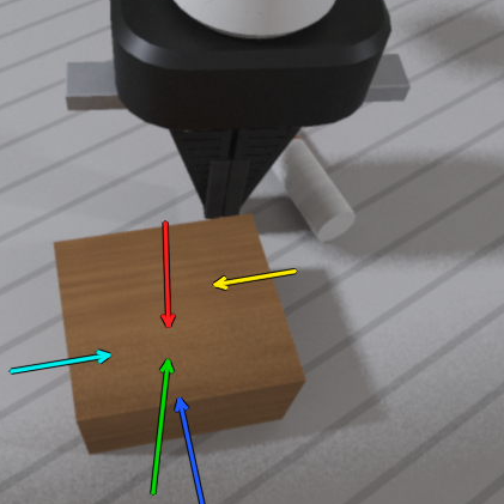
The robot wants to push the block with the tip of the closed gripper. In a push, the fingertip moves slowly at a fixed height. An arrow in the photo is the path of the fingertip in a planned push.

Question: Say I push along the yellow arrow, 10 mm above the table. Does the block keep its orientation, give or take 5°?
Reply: No
